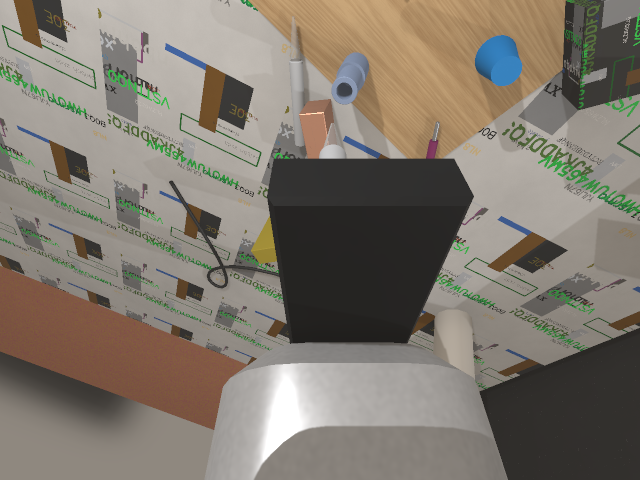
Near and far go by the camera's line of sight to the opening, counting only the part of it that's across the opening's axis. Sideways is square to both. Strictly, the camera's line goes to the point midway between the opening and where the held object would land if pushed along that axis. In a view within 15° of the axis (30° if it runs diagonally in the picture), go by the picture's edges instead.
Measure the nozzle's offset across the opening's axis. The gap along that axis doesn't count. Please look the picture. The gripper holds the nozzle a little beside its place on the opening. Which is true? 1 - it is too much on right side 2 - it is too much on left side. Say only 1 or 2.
1
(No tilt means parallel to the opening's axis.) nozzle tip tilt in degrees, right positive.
-11
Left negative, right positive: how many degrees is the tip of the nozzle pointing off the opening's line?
-11°
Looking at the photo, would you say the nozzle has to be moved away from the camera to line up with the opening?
Yes
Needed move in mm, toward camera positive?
-12 mm
